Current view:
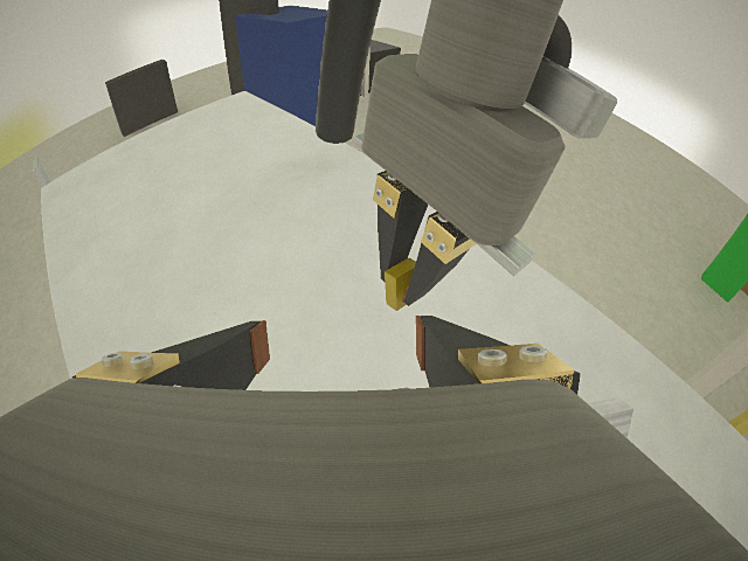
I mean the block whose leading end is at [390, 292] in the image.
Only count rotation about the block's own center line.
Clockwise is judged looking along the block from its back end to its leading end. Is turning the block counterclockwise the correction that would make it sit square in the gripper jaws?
Yes
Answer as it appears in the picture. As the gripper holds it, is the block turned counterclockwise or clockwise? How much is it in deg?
Counterclockwise, 19°
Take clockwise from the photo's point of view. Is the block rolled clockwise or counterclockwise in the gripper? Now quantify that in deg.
Counterclockwise, 19°
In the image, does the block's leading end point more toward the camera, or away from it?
Toward
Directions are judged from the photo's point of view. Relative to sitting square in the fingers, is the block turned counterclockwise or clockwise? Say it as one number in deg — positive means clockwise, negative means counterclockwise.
-19
